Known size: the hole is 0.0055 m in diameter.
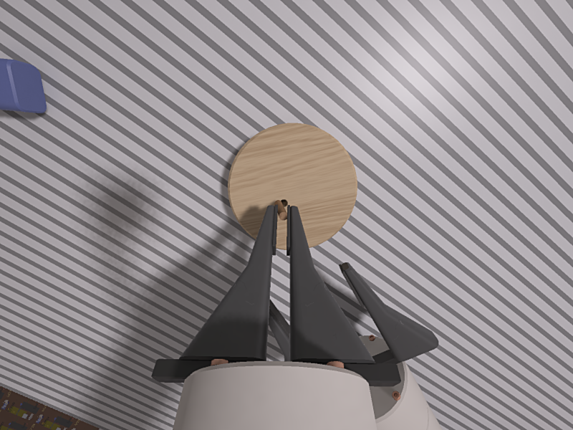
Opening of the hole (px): (283, 203)
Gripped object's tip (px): (278, 203)
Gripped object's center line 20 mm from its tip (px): (281, 211)
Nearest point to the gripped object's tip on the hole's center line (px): (283, 204)
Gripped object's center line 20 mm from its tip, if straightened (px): (277, 212)
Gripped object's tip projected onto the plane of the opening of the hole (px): (278, 202)
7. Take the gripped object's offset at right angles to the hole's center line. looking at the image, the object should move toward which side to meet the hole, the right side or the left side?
the right side
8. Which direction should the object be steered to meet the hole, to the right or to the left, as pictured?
It should be steered to the right.
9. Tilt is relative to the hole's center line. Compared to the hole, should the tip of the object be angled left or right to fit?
Right.
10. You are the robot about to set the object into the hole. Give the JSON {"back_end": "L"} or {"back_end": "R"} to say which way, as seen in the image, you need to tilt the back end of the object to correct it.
{"back_end": "L"}
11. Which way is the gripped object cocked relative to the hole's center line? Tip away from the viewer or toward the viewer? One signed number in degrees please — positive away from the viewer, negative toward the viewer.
2
